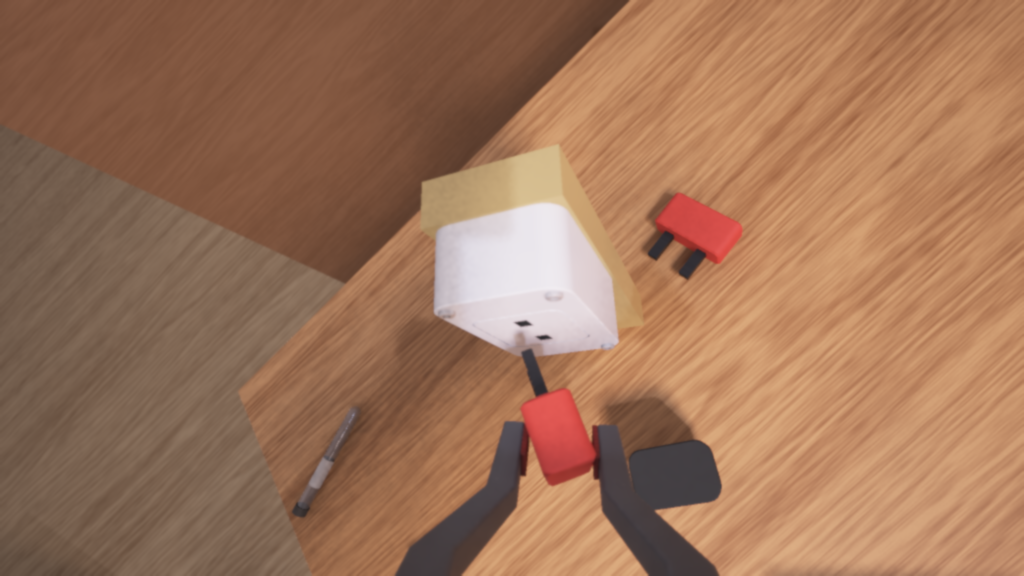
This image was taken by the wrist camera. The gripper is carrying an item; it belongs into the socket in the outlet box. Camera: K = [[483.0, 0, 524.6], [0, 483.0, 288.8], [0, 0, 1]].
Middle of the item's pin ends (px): [529, 362]
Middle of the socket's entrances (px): [534, 330]
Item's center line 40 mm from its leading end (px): [569, 471]
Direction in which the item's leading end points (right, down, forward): [-0.33, -0.83, 0.44]
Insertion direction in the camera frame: [-0.04, -0.94, 0.35]
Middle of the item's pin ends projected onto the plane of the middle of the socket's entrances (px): [527, 328]

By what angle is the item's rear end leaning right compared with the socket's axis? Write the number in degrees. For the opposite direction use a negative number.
17

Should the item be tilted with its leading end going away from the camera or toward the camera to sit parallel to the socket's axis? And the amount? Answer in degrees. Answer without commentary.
Toward, 7 degrees

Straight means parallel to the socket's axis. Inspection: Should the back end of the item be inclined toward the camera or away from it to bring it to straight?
The back end should be inclined 7° away from the camera.

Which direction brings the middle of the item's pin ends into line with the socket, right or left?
Right

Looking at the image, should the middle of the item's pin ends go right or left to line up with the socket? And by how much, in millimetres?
Right, 2 mm

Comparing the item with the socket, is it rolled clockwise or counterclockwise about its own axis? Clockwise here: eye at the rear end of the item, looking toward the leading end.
Clockwise

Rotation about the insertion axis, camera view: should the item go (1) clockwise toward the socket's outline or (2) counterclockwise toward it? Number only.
2
